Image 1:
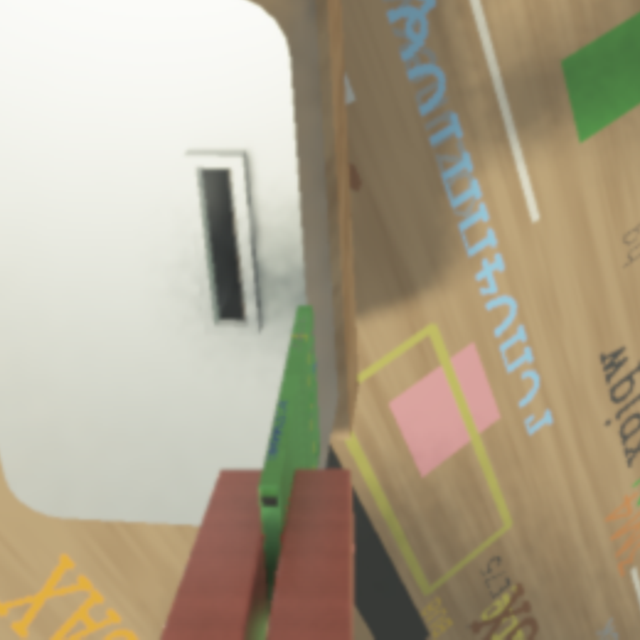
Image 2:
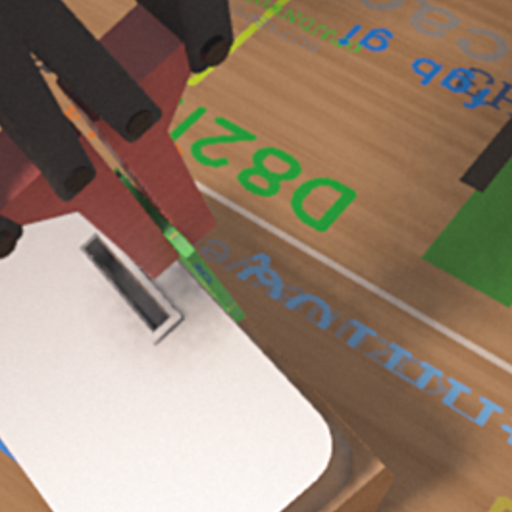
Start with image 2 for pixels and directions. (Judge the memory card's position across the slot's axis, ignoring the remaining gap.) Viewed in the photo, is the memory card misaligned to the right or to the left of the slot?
Right
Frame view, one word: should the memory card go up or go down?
up
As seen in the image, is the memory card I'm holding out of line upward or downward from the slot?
downward
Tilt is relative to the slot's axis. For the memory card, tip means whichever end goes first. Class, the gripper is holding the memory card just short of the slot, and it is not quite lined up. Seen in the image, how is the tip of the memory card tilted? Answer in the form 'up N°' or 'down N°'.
down 5°
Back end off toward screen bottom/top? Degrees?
Toward screen top, 5°
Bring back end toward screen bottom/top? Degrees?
Toward screen bottom, 5°
